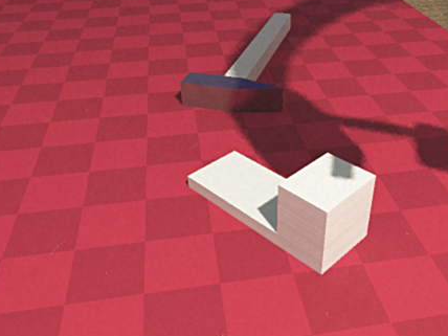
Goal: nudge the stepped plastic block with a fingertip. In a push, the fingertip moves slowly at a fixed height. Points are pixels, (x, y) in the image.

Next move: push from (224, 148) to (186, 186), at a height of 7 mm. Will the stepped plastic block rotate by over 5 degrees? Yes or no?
Yes
